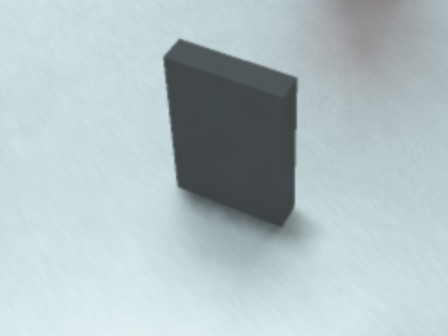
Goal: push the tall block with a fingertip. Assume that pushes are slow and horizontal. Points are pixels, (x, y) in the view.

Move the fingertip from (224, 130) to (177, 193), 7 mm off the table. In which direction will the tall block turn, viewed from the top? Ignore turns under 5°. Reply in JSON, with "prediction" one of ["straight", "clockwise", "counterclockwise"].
{"prediction": "counterclockwise"}
